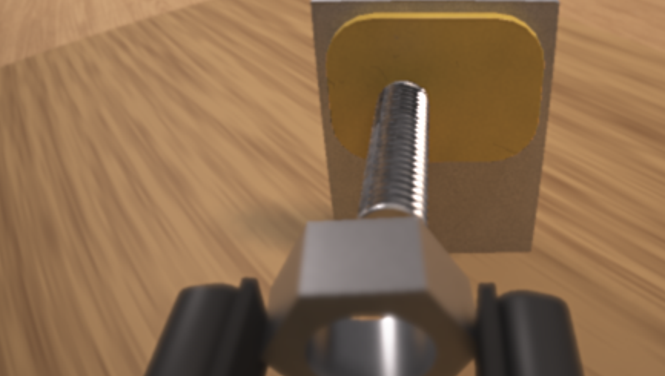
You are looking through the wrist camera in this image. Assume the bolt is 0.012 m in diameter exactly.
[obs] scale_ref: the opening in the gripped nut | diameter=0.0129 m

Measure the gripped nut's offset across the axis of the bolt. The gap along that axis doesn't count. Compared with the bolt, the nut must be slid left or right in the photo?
Right
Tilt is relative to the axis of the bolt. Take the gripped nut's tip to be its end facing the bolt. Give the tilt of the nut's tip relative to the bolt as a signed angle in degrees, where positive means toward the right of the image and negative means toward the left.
-5°
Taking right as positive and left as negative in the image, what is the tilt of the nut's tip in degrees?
-5°
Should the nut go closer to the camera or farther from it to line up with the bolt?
Farther
